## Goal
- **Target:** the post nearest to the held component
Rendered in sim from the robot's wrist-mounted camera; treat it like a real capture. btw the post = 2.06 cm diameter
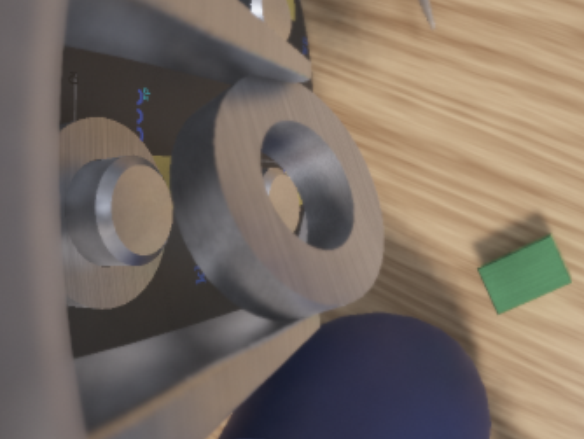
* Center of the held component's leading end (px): [263, 207]
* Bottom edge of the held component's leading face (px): [299, 318]
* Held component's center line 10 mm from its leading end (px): [309, 184]
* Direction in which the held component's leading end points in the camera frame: [-0.81, 0.37, 0.45]
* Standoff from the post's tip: 25.7 mm
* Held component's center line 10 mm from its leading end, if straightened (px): [318, 203]
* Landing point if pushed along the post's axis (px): [148, 215]
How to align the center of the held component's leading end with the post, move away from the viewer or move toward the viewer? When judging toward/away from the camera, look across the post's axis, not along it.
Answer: Toward
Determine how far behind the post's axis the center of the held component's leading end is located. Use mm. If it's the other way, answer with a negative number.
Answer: 1.1
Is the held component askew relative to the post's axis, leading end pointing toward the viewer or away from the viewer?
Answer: Away
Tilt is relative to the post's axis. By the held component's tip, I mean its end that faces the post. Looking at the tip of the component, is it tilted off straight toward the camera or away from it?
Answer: Away
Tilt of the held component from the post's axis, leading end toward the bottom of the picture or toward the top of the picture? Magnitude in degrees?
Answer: 17 degrees down
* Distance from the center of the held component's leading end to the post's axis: 1.5 mm
